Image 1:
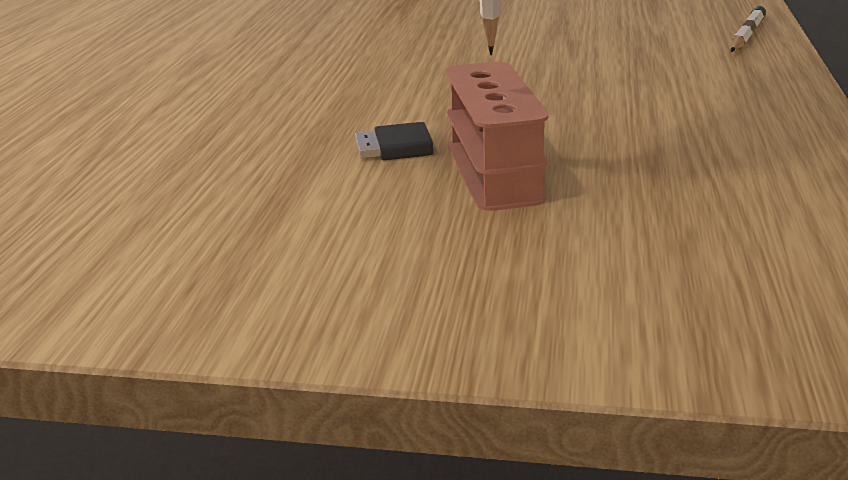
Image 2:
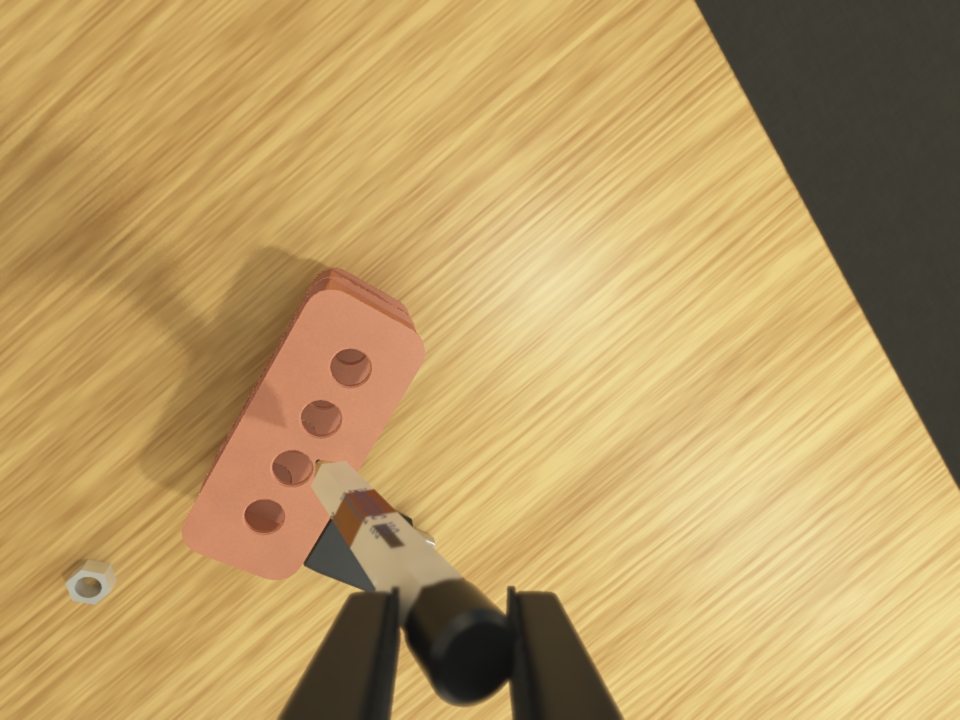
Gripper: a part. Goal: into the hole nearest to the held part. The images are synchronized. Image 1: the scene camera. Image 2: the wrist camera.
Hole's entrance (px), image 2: [320, 419]
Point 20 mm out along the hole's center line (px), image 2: [317, 446]
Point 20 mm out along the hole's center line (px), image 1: [496, 58]
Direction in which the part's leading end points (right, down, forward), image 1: [0.07, 0.69, 0.72]
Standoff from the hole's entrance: 21.0 mm
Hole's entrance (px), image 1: [496, 96]
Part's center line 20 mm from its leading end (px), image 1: [490, 20]
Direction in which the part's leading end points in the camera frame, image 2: [-0.40, -0.06, 0.91]
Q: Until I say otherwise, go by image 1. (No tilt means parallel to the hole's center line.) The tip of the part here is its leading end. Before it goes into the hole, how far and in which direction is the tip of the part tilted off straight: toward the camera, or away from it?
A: 16.9° away from the camera
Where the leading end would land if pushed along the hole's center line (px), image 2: [320, 431]
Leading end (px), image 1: [491, 54]
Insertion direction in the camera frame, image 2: [-0.21, -0.27, 0.94]
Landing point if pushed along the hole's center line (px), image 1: [491, 94]
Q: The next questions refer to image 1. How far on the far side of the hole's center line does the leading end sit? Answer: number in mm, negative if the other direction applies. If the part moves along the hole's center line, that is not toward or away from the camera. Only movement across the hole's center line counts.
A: 2.8
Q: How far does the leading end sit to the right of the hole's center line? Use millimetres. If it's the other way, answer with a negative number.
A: -2.5
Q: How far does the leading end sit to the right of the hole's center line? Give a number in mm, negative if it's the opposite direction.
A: -2.5
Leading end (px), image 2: [317, 461]
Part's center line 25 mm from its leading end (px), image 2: [335, 484]
